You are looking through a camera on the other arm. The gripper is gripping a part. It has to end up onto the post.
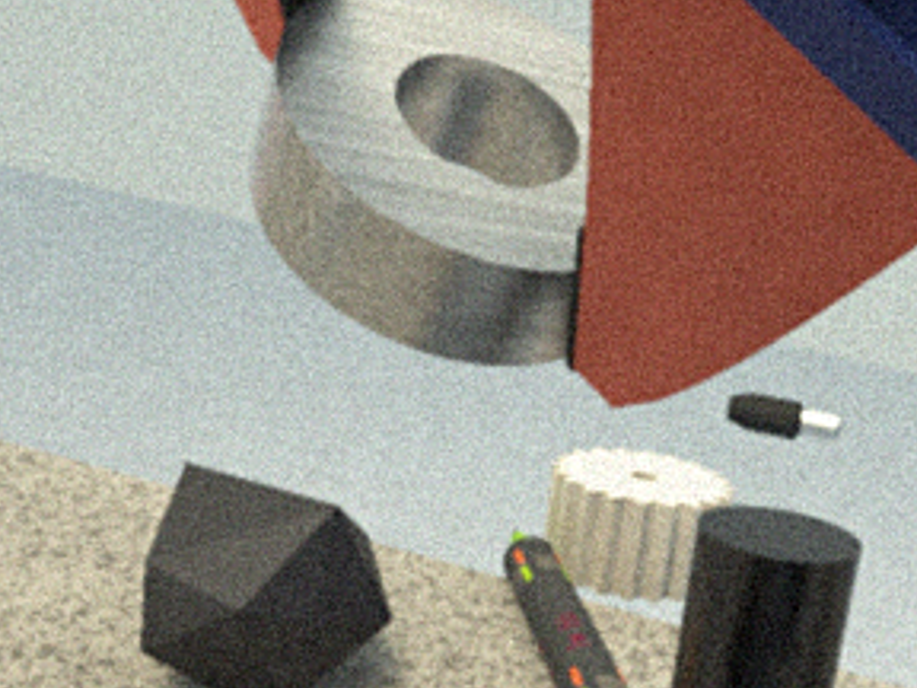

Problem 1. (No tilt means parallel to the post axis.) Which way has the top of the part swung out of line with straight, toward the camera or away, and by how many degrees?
Toward the camera, 32°
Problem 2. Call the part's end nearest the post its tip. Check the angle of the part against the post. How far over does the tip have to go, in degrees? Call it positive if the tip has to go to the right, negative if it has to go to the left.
+15°
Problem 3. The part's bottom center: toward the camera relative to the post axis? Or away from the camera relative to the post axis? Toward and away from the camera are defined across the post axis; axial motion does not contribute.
away
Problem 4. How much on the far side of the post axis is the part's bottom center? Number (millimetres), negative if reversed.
19.3
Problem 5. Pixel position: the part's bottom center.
[451, 221]
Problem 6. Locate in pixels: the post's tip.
[780, 532]
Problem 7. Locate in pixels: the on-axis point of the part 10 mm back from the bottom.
[480, 143]
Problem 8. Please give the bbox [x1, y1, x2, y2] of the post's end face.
[697, 505, 861, 562]
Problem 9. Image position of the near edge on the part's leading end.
[384, 339]
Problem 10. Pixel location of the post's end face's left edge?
[697, 521]
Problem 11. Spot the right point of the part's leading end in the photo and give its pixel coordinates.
[631, 289]
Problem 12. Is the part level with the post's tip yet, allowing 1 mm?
no
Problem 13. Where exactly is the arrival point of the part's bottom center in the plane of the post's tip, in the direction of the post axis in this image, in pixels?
[430, 426]
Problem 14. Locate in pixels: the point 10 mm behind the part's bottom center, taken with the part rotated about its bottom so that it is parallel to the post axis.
[462, 116]
